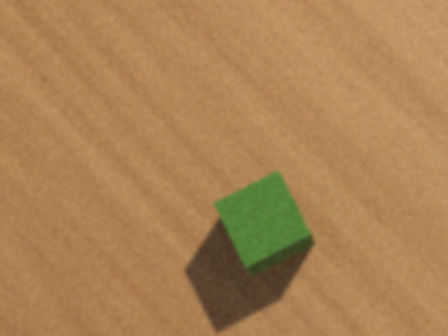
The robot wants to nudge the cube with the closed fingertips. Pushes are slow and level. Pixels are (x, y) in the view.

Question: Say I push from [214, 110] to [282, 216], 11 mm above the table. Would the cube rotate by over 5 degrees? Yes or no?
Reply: Yes

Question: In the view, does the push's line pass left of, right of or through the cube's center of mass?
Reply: Right of it

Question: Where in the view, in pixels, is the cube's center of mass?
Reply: [265, 224]

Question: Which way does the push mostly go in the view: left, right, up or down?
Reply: down
